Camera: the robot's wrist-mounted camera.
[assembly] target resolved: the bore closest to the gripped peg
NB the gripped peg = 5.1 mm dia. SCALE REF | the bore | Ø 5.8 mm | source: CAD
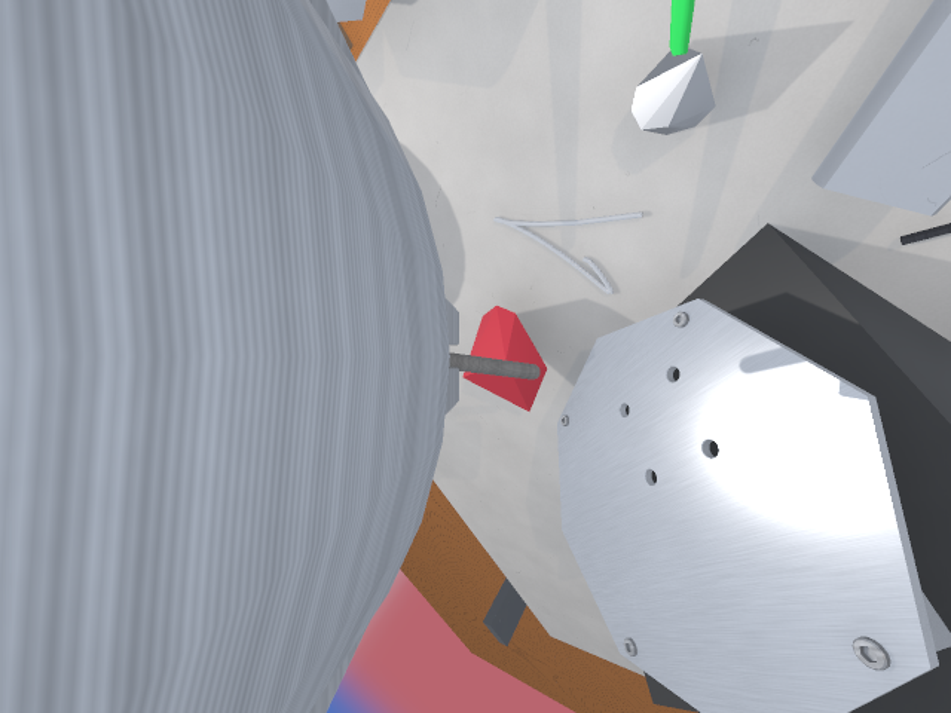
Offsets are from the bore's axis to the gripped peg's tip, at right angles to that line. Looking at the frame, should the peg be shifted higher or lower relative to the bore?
Higher
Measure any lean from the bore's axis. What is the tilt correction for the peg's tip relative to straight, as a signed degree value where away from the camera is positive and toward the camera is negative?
-6°
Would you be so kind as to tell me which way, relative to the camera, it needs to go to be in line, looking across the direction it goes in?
Toward the camera
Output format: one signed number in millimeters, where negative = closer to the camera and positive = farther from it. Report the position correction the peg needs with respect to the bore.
-3
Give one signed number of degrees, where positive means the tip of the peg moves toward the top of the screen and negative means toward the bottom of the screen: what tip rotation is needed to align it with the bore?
3
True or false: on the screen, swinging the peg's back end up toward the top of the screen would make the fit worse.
True
